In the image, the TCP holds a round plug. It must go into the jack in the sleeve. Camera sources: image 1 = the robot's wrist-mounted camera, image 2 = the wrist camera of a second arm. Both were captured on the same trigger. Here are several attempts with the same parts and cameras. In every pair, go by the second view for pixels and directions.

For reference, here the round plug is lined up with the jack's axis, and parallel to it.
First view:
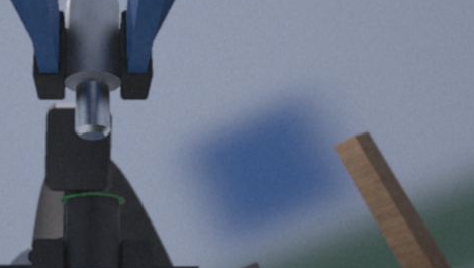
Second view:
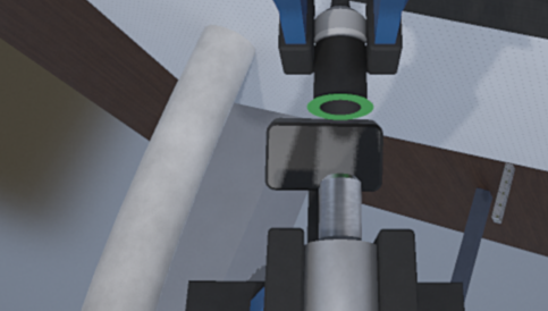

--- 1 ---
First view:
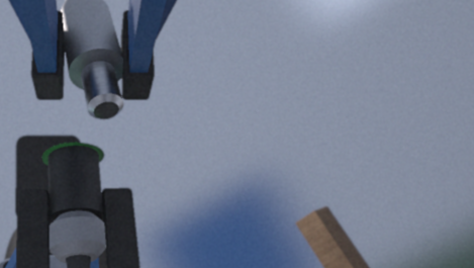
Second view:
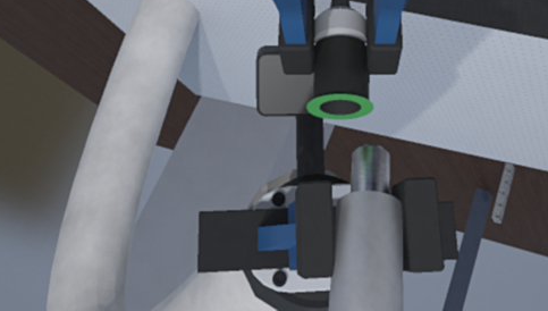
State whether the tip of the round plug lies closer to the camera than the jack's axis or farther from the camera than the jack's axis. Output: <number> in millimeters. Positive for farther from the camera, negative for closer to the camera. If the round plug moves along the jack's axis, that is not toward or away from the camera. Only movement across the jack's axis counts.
+11.0

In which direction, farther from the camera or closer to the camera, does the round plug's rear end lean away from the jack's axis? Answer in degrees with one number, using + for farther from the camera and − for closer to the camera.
-13

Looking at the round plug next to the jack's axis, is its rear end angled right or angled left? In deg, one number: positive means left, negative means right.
+3

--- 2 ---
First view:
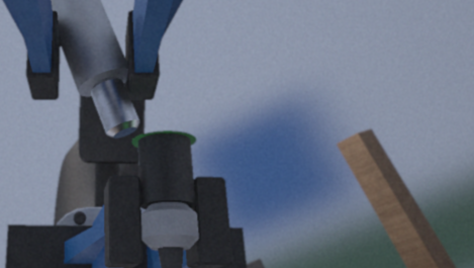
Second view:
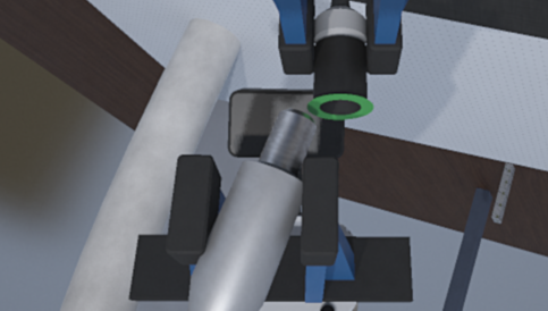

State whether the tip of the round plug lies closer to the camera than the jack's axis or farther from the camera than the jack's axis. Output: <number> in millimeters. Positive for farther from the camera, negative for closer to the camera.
-4.2

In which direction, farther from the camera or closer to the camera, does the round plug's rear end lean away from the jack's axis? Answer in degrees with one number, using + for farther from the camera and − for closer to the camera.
+2

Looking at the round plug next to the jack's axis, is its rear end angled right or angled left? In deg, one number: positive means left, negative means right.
+20

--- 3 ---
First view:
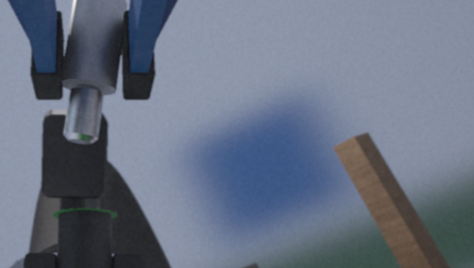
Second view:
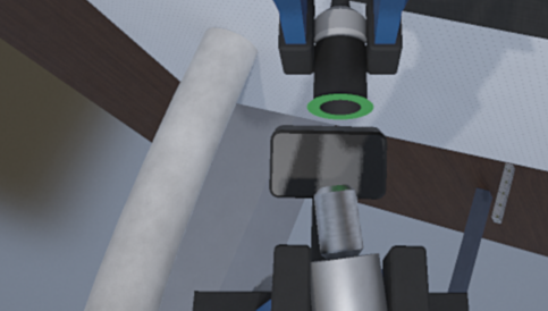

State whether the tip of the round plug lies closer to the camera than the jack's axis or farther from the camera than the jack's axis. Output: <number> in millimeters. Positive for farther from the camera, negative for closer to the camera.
-1.5

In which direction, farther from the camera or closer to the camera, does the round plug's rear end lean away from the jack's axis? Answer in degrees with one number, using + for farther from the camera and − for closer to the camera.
+10

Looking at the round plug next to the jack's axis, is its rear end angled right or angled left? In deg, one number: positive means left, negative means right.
-8

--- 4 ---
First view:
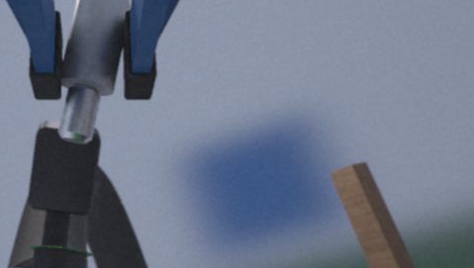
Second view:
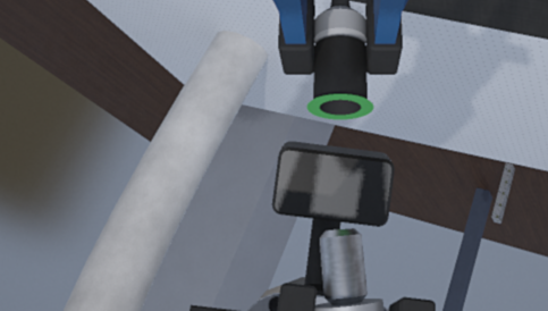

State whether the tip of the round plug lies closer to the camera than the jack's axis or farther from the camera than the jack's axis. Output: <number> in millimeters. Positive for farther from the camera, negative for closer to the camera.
+2.2

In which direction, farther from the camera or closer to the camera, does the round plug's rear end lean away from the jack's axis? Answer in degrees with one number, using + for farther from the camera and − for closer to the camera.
+10

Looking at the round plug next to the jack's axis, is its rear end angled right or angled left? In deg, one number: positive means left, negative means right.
-5

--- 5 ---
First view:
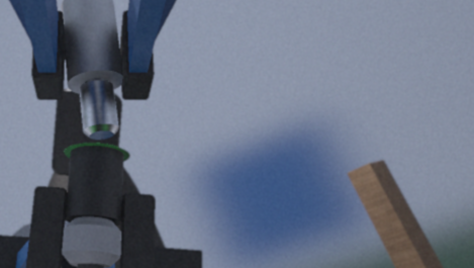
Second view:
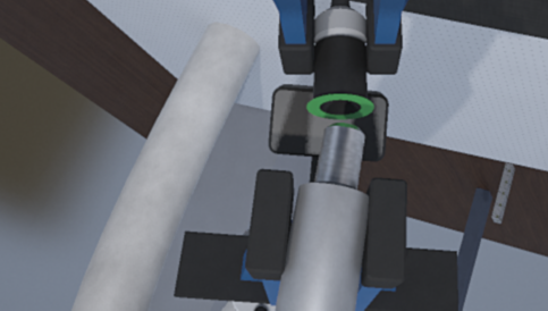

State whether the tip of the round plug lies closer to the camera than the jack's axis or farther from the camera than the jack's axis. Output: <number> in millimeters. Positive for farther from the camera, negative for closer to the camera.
-5.3

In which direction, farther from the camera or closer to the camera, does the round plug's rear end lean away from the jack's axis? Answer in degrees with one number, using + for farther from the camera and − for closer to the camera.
+1

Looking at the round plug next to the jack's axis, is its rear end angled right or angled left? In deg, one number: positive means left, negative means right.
+9
